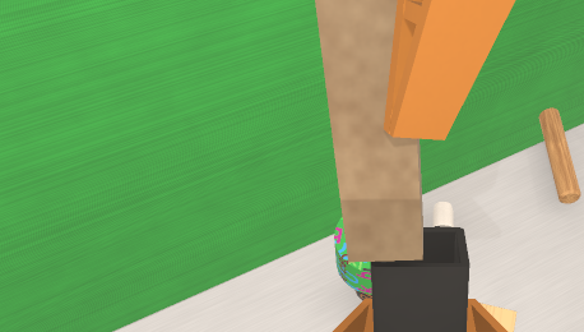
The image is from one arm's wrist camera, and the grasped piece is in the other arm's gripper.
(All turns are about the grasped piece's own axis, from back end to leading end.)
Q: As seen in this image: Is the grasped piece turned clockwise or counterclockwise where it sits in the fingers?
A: Clockwise
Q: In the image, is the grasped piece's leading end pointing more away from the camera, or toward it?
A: Away
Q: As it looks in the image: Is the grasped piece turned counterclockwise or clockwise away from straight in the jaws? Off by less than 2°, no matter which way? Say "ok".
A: Clockwise
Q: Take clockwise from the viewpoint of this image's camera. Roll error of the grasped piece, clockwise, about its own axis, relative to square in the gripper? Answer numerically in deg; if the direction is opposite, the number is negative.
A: 25.6
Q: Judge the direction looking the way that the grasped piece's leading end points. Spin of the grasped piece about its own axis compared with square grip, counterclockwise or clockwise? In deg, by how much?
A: Clockwise, 25.6°
